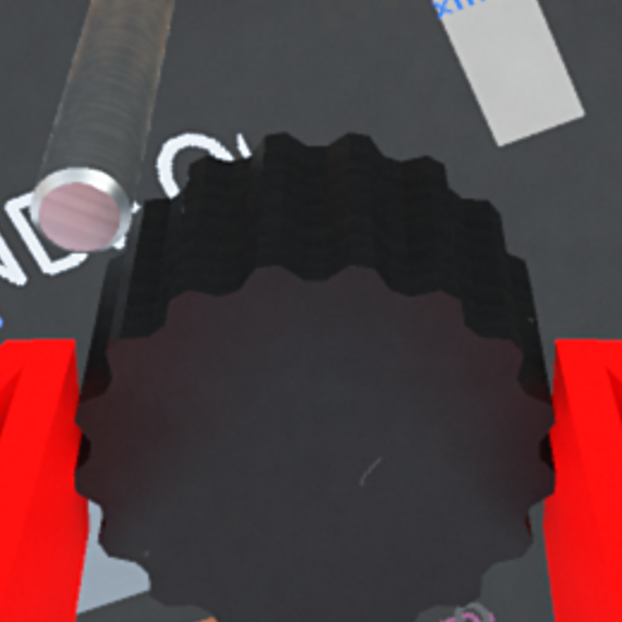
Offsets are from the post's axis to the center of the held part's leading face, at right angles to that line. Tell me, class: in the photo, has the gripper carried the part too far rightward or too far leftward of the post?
It has carried it too far rightward.
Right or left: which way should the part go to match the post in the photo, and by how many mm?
Left, 16.0 mm
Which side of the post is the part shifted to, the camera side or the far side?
The far side, 2.9 mm.
